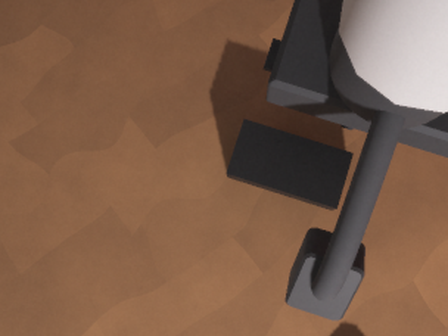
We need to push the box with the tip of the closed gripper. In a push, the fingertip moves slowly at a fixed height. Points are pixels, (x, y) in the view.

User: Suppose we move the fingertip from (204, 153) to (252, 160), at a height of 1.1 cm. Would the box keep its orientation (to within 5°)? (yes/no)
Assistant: yes
